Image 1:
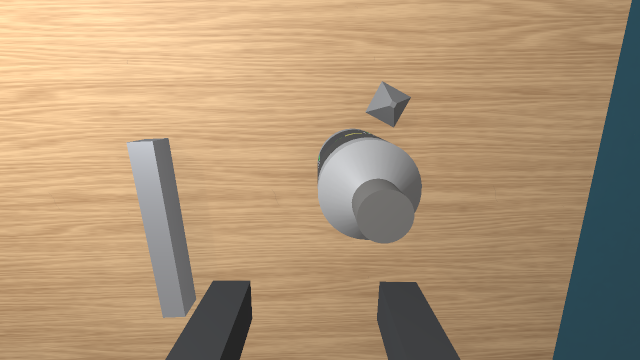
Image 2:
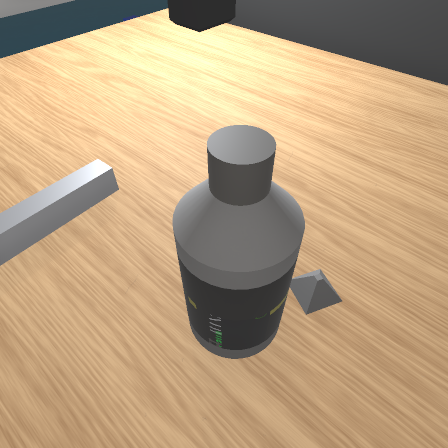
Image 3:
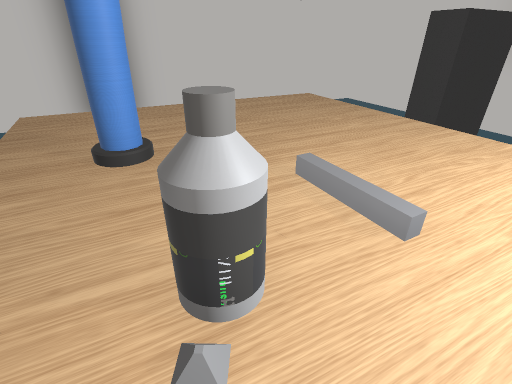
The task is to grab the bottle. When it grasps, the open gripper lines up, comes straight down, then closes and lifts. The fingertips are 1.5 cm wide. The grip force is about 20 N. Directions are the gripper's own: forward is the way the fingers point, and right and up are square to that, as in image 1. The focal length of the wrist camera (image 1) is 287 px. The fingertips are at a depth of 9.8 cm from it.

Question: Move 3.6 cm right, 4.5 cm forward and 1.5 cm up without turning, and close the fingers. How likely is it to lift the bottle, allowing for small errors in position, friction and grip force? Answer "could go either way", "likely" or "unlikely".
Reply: could go either way

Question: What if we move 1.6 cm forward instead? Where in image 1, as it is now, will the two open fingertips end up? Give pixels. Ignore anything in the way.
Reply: [261, 271] and [369, 272]

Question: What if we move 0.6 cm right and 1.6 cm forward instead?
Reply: [276, 272] and [384, 273]
